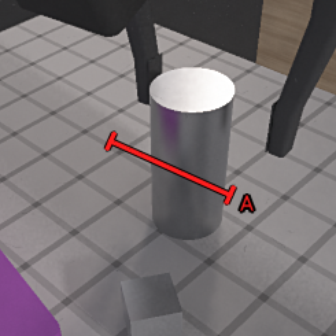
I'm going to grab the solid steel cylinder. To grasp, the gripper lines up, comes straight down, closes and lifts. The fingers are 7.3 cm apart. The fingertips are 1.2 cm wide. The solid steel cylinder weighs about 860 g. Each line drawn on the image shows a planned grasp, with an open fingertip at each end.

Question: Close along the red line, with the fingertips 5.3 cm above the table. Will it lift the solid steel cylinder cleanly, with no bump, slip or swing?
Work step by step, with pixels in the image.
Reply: Open fingertips: [110, 141] and [230, 195]
Way in: clear.
The fingers overlap it by 3.1 cm from their tips.
They meet a corner or a slope.
That's too steep for friction to hold.
Answer: No.
